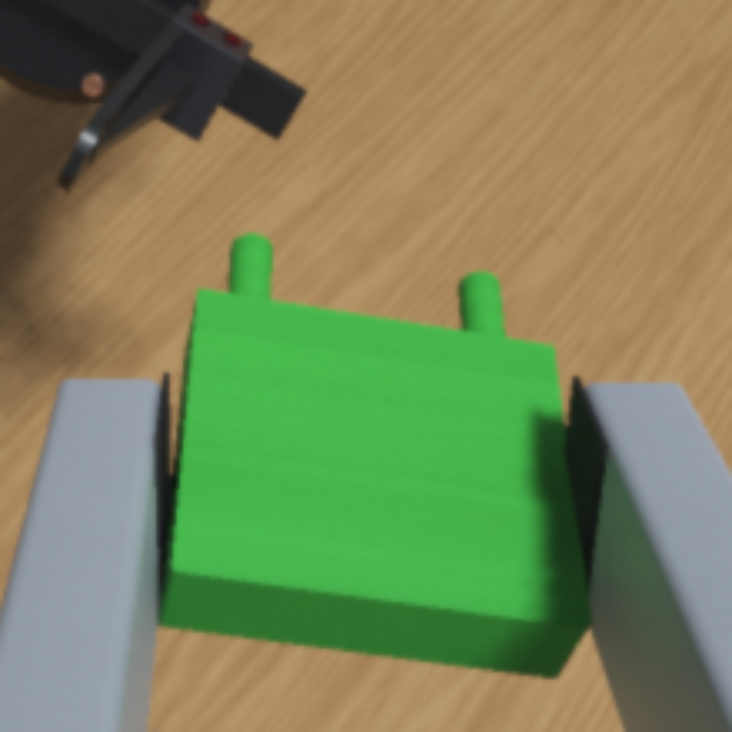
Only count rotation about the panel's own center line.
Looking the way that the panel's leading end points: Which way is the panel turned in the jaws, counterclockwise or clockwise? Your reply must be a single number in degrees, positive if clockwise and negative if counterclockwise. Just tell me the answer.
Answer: 10
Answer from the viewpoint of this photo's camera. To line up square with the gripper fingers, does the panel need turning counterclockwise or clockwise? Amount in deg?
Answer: Counterclockwise, 10°
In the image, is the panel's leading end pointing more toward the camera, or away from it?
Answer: Away
